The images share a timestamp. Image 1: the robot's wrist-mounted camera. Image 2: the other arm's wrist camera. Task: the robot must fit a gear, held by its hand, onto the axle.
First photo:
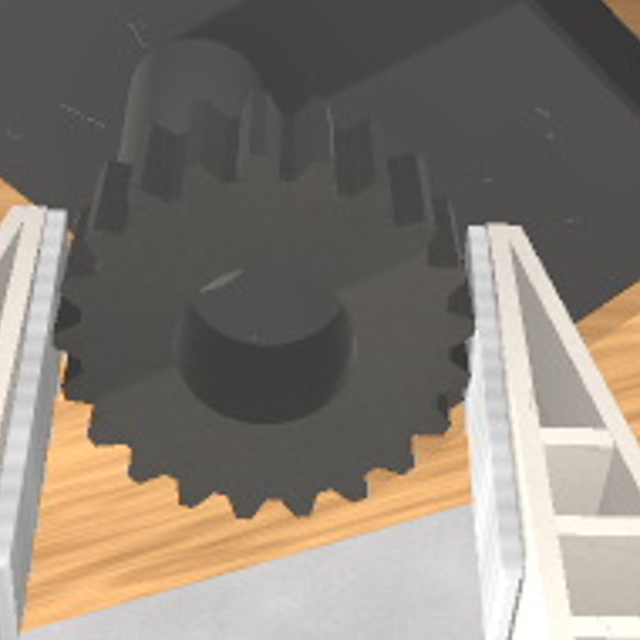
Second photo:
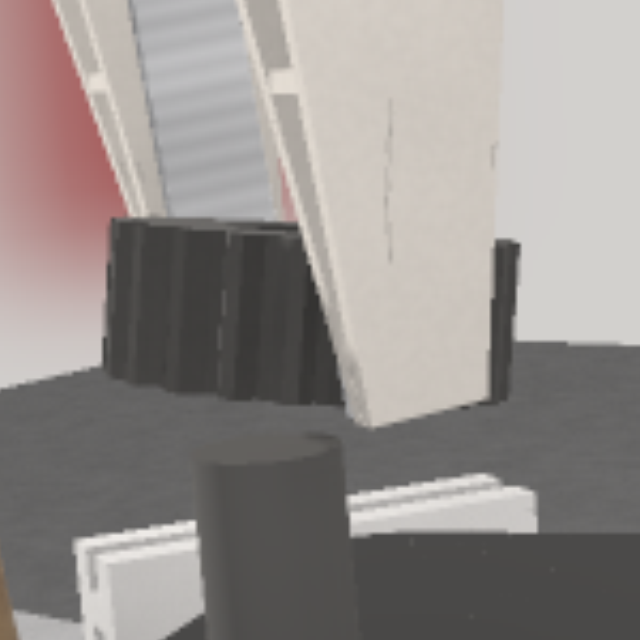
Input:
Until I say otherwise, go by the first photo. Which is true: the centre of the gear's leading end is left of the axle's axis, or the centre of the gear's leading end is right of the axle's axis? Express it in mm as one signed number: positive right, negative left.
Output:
7.3
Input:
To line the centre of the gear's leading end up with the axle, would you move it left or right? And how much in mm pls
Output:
left, 7.3 mm
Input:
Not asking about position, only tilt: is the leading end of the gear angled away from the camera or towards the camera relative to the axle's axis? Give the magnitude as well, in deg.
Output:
away, 9°
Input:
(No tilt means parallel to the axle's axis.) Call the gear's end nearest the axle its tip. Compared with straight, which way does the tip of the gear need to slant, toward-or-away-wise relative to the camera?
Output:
Toward the camera
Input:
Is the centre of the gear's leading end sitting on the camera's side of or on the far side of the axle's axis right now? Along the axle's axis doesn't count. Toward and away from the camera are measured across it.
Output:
camera's side
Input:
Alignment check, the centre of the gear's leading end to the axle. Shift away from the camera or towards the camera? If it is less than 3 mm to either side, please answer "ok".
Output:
ok
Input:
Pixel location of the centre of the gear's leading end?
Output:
(267, 272)
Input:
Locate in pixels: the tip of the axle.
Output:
(182, 234)
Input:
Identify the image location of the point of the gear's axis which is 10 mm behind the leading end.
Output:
(266, 333)
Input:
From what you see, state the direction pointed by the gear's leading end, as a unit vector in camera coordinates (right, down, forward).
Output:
[-0.05, -0.47, 0.88]
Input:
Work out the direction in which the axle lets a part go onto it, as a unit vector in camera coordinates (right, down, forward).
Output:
[-0.03, -0.61, 0.79]
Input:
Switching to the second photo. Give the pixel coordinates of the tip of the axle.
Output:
(265, 447)
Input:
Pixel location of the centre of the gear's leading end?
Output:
(303, 383)
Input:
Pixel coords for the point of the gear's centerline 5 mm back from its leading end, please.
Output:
(307, 320)
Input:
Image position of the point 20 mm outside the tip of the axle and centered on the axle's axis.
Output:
(242, 207)
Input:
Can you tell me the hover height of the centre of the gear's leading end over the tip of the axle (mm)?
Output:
6.1 mm
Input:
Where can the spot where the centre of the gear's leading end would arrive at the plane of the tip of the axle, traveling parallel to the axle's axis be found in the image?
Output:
(310, 459)
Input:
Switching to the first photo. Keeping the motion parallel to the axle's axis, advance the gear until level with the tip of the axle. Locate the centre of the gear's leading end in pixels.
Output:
(269, 228)
